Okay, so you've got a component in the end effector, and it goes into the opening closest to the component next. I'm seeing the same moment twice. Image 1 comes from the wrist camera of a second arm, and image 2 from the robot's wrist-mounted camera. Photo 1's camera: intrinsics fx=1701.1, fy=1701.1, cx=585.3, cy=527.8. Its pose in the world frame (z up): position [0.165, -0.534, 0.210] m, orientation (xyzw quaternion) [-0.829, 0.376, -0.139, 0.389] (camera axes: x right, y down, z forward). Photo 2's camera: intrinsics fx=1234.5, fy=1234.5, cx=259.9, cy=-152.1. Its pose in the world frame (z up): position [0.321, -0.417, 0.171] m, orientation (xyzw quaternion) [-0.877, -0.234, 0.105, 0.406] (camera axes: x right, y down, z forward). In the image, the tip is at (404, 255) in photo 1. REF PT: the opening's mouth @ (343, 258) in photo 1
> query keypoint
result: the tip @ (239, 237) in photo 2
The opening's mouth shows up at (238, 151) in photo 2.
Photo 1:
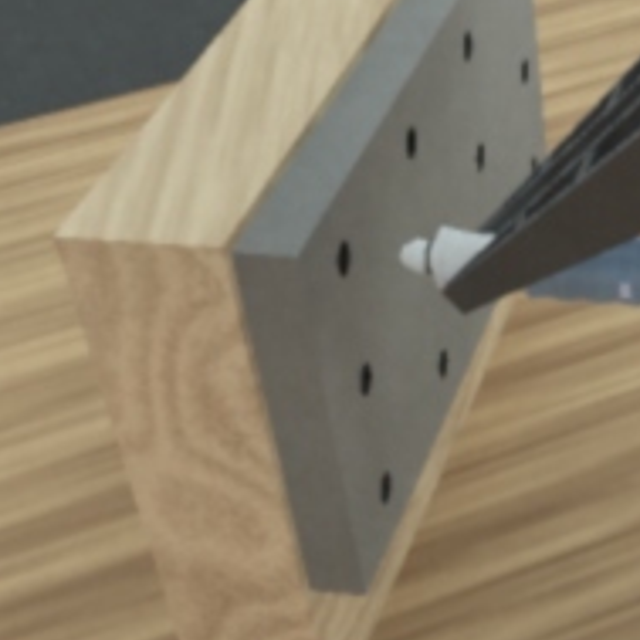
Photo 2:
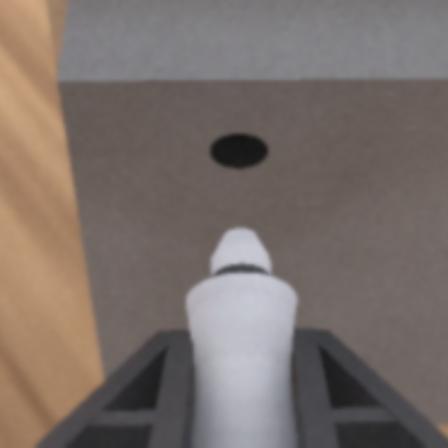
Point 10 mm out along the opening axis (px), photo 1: (410, 263)
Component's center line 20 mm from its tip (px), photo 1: (542, 265)
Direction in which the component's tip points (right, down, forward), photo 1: [-0.98, -0.10, 0.18]
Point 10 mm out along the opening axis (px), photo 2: (239, 254)
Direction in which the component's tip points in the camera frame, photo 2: [-0.03, -0.66, 0.75]
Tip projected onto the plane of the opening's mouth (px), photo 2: (239, 142)
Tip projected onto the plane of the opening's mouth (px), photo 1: (342, 251)
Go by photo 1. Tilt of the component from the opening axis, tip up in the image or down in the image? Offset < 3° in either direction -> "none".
none
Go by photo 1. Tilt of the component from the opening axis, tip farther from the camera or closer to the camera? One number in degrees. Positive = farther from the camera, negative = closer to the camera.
-1
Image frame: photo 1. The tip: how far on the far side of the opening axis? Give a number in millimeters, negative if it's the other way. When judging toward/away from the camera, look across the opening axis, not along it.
-0.6
